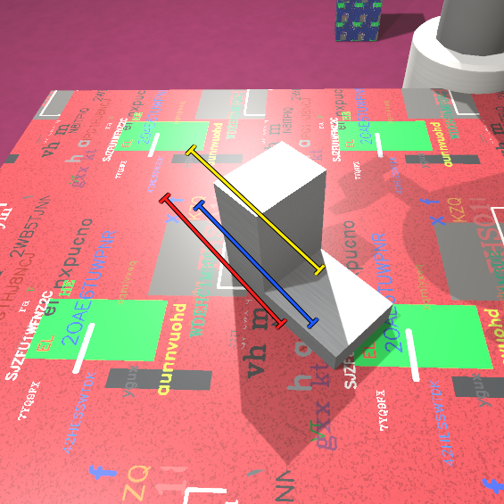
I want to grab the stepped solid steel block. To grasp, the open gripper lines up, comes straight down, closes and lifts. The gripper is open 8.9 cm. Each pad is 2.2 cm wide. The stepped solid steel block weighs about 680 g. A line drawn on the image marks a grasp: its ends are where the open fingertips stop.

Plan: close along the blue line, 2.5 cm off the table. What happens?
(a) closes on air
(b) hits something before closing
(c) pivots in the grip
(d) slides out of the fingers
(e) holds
e
